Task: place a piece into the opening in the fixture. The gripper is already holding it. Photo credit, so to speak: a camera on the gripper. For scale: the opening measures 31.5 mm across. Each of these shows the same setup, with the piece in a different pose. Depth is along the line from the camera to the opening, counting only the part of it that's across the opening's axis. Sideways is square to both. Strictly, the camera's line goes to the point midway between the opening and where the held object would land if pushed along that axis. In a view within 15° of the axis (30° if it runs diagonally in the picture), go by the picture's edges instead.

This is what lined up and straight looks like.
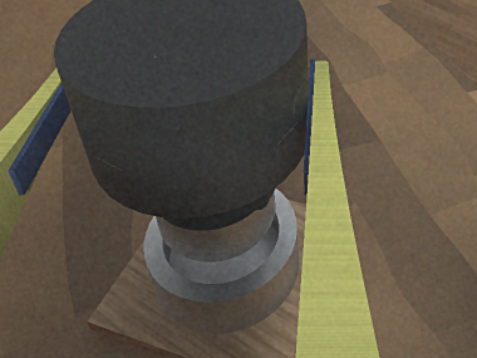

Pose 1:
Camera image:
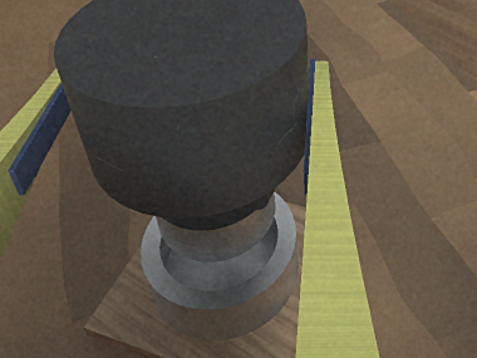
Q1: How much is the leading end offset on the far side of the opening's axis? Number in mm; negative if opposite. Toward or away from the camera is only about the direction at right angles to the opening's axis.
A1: +2.1
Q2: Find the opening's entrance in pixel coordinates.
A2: (219, 237)

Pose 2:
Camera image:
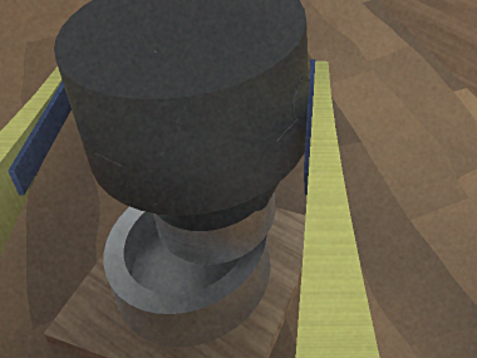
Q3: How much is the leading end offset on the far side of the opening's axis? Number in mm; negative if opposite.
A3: +2.4
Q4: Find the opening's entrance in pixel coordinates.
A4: (186, 238)

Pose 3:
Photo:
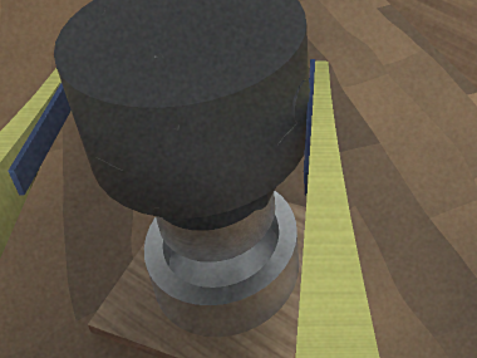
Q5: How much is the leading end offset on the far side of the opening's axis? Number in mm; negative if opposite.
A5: +0.2
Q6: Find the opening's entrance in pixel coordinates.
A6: (221, 235)

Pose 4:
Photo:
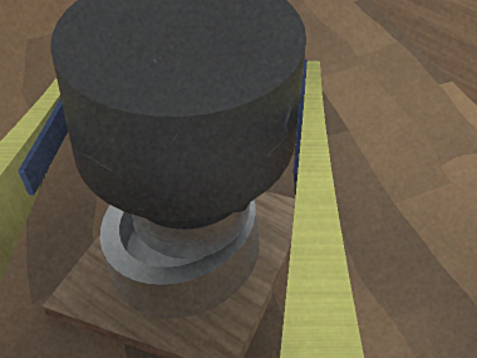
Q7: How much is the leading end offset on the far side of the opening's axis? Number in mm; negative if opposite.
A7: -2.0
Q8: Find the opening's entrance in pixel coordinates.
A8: (179, 216)
